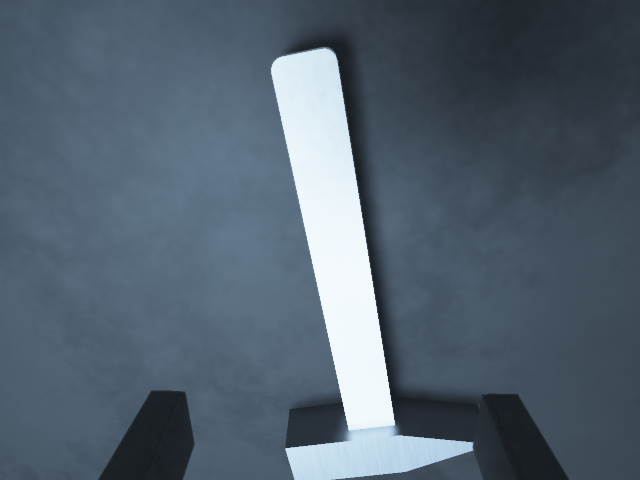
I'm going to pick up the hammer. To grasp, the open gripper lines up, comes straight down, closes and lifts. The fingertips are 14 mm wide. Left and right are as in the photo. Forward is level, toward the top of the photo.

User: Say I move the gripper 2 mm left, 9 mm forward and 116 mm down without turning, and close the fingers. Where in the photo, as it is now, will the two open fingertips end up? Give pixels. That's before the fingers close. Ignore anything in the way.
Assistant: (261, 186) and (393, 185)

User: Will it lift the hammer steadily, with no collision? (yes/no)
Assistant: no
